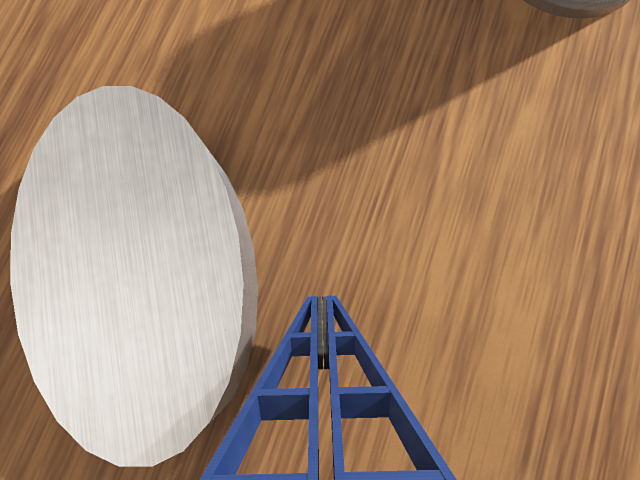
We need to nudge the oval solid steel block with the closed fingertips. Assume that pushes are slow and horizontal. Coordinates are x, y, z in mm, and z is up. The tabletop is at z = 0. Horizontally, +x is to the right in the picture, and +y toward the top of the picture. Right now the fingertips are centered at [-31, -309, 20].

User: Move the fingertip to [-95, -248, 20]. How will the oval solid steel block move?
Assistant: It slides, and turns counterclockwise by about 25° (seen from above).
